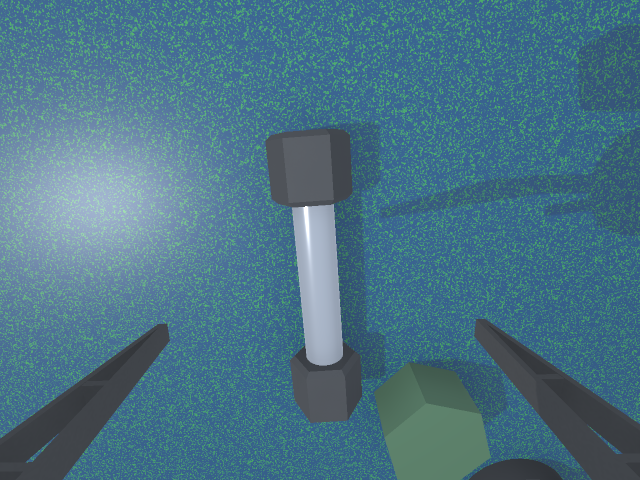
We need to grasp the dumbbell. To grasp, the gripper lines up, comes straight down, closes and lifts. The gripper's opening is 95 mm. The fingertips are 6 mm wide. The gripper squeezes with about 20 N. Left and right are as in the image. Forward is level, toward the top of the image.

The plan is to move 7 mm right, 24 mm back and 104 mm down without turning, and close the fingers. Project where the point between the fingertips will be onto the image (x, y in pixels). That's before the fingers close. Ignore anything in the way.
(332, 277)

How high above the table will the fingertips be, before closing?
11 mm

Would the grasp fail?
No.
